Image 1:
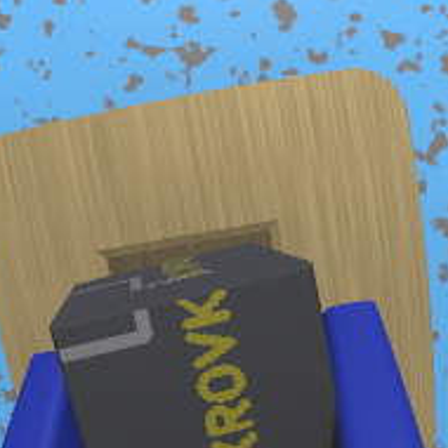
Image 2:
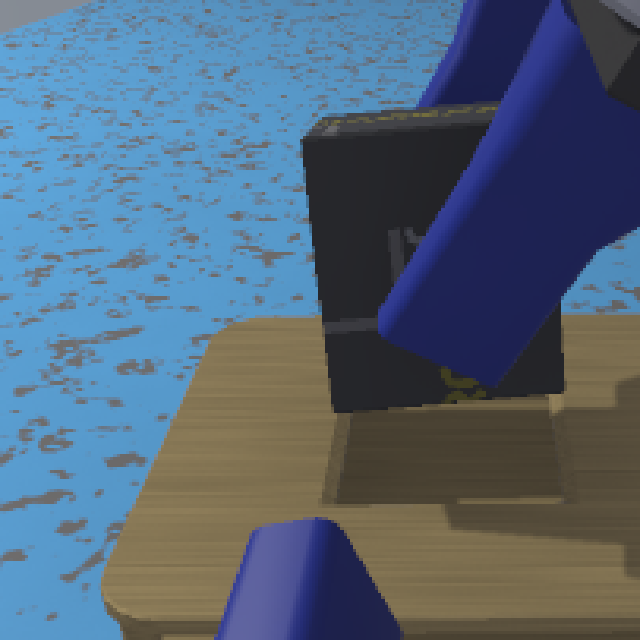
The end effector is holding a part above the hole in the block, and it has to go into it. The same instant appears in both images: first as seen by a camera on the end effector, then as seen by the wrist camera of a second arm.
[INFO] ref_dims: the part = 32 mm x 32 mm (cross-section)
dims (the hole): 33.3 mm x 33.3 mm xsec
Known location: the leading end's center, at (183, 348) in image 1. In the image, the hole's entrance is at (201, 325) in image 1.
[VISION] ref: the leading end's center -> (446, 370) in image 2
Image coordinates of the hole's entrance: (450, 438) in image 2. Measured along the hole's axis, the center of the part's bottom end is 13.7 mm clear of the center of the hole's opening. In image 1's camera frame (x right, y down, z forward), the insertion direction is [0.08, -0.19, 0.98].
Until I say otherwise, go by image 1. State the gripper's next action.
Swing the part's tail end 8° left and 7° farther from the camera, pivoting on its leading end. Turn it 3° clockwise, as seen from its tail end. Shift the part 3 mm right. Then push it straight in.
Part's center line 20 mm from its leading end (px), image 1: (195, 379)
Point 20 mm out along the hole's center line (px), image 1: (198, 359)
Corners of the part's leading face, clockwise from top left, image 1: (78, 286), (247, 245), (280, 403), (121, 444)
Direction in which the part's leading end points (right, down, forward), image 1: [-0.06, -0.09, 0.99]
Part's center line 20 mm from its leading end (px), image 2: (434, 239)
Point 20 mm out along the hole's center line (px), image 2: (448, 323)
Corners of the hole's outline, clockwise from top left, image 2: (354, 390), (549, 388), (564, 496), (334, 498)
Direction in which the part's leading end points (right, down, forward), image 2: [0.08, 0.96, 0.28]
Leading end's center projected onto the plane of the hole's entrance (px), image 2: (448, 448)
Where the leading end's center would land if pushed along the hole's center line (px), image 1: (186, 325)
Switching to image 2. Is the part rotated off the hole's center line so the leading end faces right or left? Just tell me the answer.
Right
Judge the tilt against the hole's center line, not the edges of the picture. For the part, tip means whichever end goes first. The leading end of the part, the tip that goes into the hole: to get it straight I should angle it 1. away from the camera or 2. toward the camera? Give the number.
1
